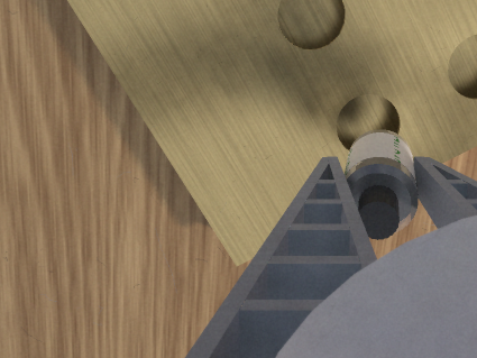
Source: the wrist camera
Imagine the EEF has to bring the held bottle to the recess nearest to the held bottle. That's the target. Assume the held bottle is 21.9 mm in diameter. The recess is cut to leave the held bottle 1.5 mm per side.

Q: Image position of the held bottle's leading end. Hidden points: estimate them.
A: [380, 158]
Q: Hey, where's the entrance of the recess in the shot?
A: [368, 125]
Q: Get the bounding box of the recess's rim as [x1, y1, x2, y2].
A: [336, 94, 400, 156]
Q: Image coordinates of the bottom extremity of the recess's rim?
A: [366, 156]
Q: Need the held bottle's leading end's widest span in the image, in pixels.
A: 52 px
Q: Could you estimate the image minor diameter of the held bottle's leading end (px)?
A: 49 px
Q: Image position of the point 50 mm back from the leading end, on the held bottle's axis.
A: [378, 216]
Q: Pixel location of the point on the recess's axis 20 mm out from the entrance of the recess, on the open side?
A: [377, 139]
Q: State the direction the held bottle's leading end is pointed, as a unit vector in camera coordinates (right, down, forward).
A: [0.17, -0.31, 0.94]
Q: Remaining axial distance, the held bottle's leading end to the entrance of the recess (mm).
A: 26 mm
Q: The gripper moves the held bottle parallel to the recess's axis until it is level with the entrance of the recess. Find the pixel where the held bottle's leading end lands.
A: [368, 138]
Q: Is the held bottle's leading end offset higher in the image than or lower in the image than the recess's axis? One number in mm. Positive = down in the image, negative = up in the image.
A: 5
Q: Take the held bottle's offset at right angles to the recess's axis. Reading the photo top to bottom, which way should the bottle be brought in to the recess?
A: Toward the top
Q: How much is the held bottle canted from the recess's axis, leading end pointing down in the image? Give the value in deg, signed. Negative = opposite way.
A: -1
